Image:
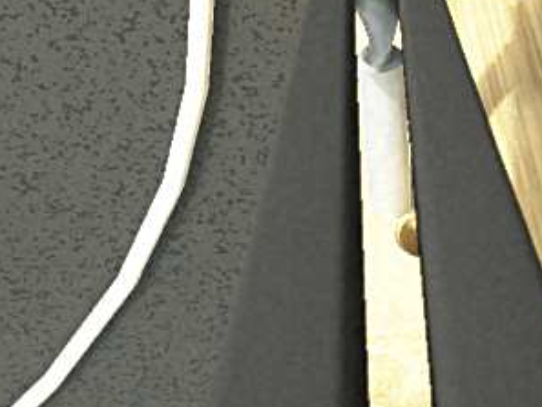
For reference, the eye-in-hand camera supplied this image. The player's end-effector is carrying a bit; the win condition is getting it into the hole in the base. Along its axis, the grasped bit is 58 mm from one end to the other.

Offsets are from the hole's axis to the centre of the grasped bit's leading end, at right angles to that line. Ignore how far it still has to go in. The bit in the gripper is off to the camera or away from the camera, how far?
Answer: Away from the camera, 3.2 mm.
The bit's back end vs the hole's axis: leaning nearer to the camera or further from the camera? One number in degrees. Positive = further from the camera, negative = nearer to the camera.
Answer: +1
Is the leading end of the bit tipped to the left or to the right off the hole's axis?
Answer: left
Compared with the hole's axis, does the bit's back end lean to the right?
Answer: yes
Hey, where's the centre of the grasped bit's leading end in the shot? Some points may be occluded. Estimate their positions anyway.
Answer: (391, 206)
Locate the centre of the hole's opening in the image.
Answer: (426, 230)
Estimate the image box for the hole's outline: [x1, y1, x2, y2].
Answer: [399, 208, 454, 254]
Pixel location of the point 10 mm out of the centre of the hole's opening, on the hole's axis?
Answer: (416, 179)
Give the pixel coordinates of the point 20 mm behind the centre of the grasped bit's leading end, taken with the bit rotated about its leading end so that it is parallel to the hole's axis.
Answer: (366, 97)
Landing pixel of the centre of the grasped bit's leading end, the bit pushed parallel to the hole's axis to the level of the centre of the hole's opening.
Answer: (393, 217)
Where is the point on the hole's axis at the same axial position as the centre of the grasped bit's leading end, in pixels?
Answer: (424, 219)
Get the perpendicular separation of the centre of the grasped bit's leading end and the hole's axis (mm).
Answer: 5.0
